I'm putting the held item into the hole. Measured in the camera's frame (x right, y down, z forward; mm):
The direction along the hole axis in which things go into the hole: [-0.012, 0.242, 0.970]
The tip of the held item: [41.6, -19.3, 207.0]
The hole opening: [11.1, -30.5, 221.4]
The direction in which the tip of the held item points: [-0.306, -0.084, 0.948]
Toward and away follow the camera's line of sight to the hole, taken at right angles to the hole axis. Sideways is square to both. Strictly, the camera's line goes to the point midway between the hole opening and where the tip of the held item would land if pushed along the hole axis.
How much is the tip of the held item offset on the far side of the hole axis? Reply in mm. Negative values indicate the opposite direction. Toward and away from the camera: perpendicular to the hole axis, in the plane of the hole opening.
-3

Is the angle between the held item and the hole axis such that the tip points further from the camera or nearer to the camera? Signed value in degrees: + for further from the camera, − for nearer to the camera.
12

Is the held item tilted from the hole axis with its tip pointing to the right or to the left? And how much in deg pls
23° left

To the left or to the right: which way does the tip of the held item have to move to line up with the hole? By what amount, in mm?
33 mm left
